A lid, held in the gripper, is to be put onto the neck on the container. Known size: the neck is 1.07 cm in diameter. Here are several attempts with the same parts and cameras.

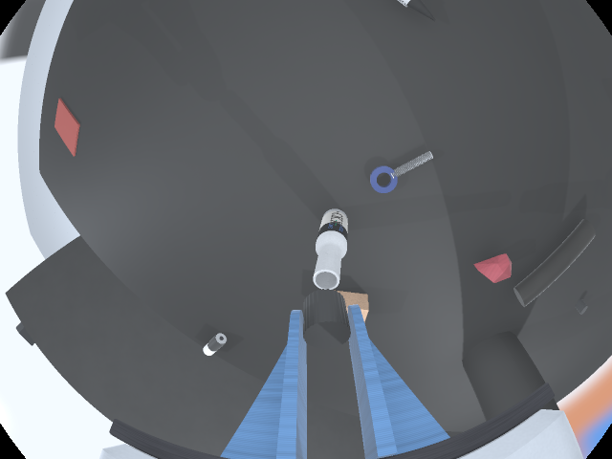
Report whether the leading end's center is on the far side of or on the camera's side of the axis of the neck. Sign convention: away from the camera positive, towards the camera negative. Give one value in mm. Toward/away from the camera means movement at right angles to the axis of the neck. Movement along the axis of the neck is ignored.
4.1
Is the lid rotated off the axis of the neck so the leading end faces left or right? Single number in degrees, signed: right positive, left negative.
-10

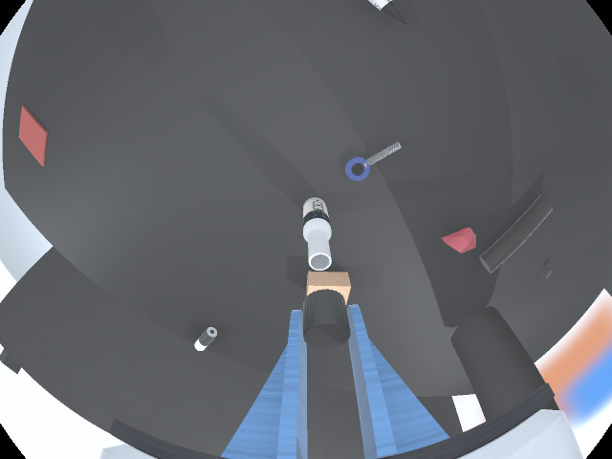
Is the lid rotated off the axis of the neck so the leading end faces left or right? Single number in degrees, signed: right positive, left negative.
0

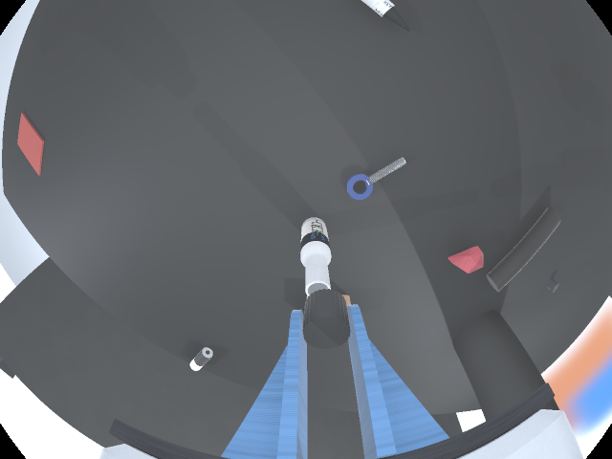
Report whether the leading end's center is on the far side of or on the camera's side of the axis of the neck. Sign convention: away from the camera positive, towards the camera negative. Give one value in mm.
-1.4
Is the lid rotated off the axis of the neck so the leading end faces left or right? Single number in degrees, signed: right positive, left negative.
2

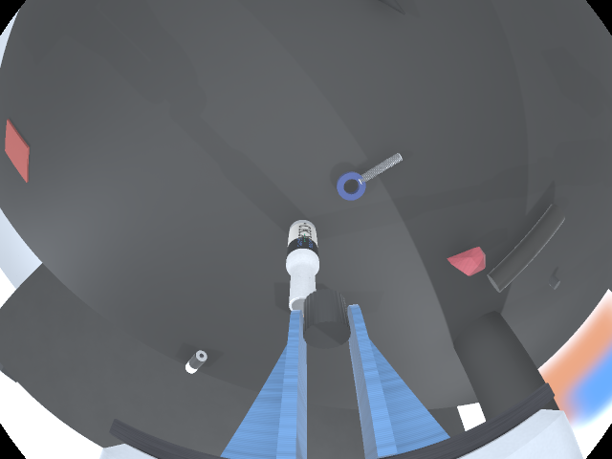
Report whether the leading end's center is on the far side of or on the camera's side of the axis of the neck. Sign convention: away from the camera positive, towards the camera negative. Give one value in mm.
-1.1
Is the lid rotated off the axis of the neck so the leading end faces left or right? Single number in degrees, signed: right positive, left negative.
1

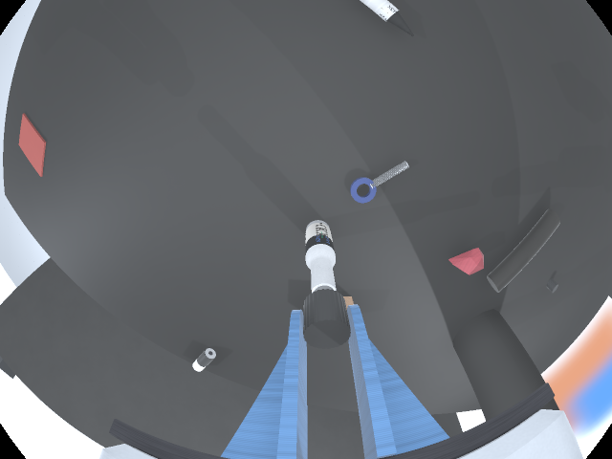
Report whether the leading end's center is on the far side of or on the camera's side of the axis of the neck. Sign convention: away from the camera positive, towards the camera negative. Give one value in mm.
-4.4
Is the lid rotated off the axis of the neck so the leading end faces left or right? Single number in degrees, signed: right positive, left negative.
0

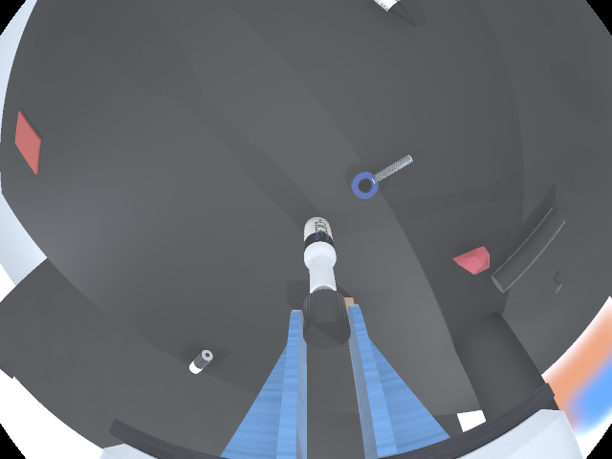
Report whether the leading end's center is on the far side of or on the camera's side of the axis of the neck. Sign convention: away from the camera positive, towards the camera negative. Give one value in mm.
0.0
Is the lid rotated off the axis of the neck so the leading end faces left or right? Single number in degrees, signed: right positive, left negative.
0

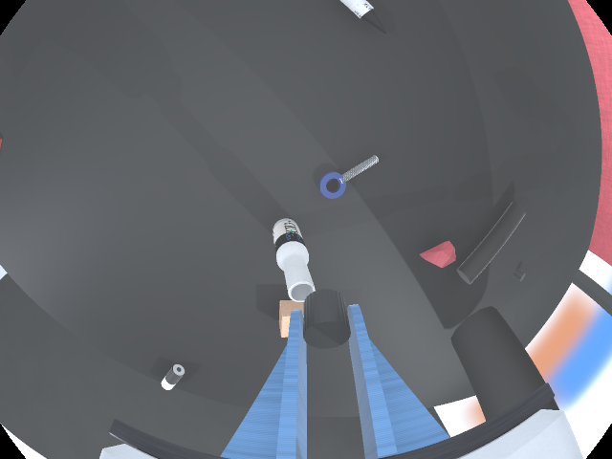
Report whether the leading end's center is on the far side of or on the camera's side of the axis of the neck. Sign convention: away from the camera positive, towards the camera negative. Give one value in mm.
3.4
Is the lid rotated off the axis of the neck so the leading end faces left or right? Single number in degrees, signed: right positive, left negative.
11

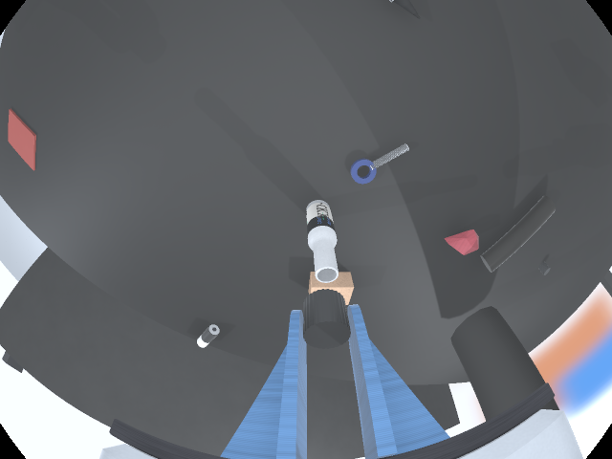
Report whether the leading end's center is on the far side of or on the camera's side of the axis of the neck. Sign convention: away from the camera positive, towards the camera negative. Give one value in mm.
-4.9
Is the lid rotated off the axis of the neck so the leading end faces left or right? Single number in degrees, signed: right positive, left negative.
0
